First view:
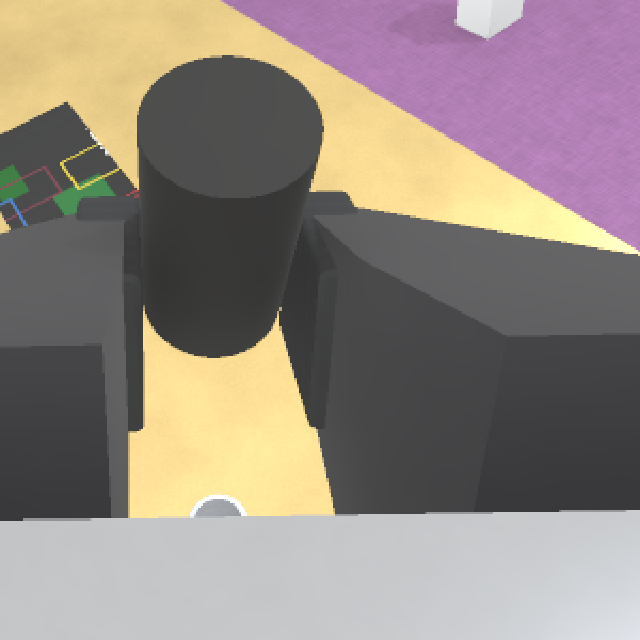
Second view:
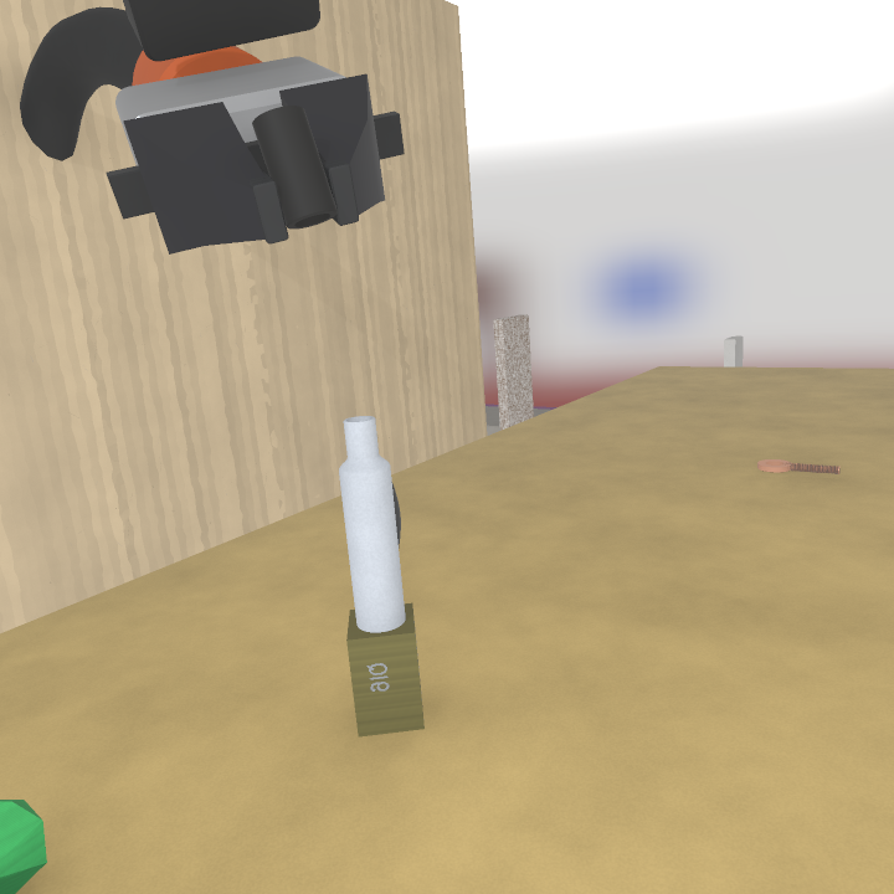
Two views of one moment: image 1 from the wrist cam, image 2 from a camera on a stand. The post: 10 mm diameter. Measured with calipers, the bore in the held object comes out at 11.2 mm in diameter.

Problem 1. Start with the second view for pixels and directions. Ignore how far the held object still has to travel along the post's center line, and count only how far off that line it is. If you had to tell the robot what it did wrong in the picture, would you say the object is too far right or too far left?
I'd say it's too far left.
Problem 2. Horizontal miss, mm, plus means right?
-7.3 mm
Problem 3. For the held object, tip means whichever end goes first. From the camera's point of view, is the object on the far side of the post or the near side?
The near side
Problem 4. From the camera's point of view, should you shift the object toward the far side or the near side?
The far side
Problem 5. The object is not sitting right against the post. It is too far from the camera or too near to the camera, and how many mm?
Too near to the camera, by 2.0 mm.
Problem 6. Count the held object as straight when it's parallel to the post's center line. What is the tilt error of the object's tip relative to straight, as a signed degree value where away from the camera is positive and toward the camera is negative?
-7°
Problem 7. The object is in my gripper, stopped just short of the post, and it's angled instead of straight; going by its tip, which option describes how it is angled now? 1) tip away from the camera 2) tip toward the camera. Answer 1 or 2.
2
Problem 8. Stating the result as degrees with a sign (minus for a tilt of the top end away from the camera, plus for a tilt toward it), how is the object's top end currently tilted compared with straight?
-7°
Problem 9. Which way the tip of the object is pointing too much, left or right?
It points too much to the right.
